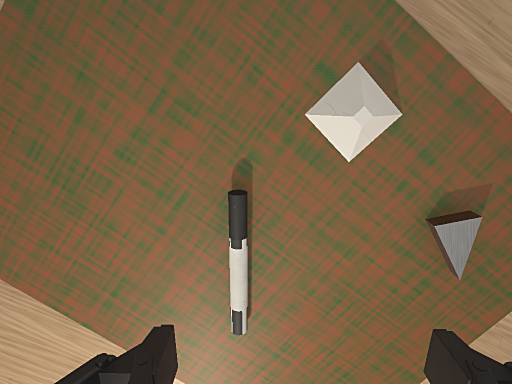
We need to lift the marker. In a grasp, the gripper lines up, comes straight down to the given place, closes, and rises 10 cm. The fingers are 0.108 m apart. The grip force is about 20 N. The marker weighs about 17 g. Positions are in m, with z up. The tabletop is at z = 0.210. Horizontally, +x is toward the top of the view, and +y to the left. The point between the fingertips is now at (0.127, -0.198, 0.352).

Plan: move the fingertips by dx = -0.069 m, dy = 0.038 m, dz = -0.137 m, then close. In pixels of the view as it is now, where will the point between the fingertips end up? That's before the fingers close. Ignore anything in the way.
(239, 288)

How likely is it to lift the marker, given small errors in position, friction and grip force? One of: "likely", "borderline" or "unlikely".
likely
